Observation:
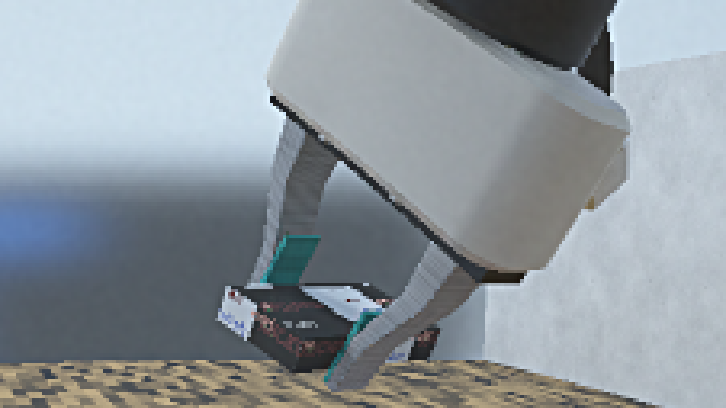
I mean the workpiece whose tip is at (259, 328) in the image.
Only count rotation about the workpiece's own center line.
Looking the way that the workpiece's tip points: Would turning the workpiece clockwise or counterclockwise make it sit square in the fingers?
counterclockwise
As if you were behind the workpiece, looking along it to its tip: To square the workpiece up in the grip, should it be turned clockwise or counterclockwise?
counterclockwise
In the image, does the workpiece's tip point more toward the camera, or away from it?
toward
